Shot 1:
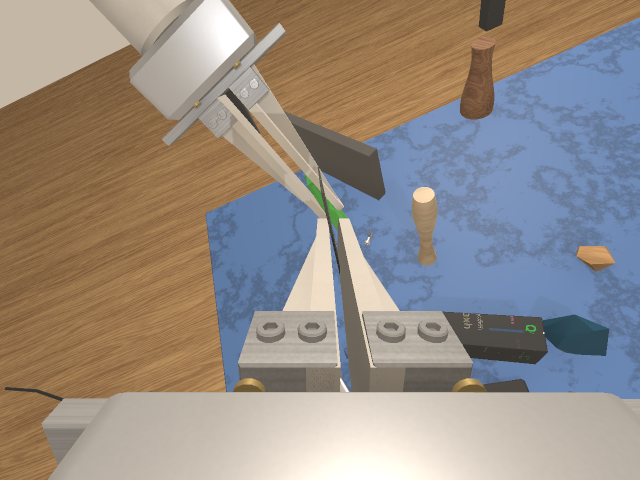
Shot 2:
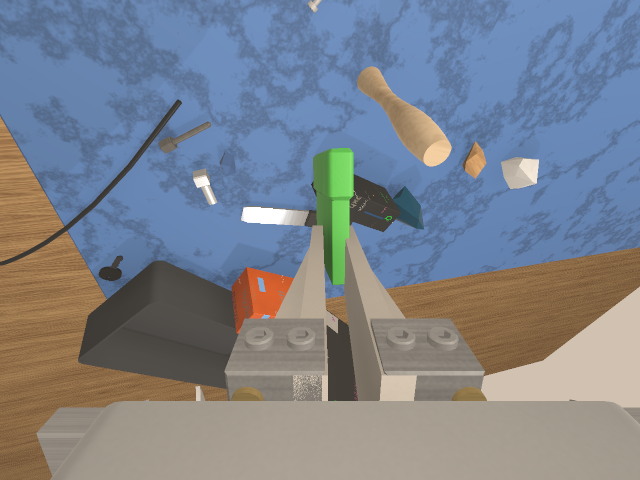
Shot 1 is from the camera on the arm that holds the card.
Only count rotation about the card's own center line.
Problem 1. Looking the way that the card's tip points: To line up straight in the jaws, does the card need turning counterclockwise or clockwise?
clockwise

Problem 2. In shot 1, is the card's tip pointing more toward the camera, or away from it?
away

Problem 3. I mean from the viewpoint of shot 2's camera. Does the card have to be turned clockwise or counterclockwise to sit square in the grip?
counterclockwise

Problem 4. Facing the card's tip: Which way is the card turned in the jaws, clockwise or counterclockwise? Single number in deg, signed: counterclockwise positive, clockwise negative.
-12.7

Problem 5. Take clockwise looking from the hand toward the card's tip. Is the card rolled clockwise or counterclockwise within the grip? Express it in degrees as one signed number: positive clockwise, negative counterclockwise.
-12.7
